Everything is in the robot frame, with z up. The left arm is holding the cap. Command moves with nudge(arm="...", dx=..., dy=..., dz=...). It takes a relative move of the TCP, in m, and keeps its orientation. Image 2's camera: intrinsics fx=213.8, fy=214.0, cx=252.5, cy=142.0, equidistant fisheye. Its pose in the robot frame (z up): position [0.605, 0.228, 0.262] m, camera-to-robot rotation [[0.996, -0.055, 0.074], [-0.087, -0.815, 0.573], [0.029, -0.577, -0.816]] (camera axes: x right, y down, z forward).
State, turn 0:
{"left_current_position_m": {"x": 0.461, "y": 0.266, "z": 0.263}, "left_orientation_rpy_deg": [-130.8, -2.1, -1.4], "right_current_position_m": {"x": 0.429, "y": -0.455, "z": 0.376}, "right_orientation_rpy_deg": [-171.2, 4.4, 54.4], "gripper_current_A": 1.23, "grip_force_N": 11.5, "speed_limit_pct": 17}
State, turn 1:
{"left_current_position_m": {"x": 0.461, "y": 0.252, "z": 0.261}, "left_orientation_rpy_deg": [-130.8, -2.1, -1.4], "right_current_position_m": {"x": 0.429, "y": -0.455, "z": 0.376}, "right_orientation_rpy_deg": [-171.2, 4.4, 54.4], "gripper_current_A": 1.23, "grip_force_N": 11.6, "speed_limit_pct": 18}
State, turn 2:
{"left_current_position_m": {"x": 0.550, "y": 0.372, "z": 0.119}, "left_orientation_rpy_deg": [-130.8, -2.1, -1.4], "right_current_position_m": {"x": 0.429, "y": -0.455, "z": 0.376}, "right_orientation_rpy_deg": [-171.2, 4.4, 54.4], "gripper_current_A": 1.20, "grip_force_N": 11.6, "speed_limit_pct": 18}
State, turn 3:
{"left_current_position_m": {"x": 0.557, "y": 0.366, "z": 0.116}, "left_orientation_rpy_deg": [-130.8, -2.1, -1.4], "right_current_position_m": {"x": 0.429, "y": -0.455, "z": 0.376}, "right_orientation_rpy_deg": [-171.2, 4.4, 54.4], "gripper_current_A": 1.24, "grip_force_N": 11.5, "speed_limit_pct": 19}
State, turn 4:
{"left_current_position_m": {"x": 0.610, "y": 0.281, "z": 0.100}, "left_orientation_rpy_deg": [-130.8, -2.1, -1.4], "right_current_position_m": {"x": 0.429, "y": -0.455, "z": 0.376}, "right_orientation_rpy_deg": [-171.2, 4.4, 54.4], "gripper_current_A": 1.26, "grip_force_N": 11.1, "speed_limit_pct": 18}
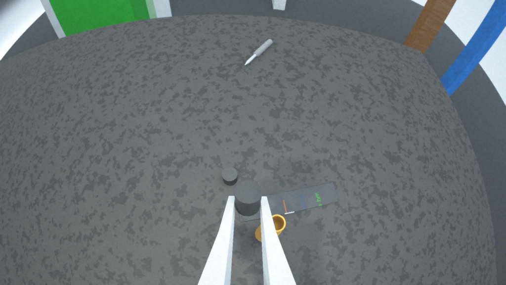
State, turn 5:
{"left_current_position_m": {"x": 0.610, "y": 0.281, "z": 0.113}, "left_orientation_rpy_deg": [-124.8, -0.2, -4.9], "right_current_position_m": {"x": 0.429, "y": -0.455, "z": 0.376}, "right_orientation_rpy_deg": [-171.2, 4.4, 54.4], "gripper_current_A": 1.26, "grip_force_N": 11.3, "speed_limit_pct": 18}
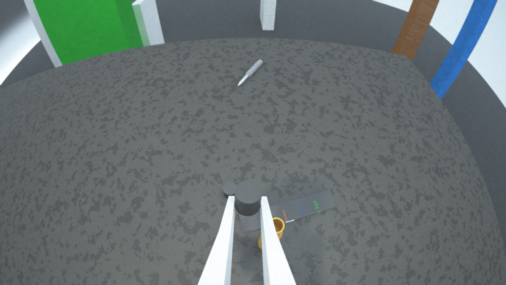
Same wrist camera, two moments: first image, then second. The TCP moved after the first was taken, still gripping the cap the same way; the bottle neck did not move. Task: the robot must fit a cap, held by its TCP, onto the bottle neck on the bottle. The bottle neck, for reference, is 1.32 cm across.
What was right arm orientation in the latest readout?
[-171.2, 4.4, 54.4]
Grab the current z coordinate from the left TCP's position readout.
0.113 m
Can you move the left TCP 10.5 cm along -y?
nudge(arm="left", dx=0.000, dy=-0.105, dz=0.000)
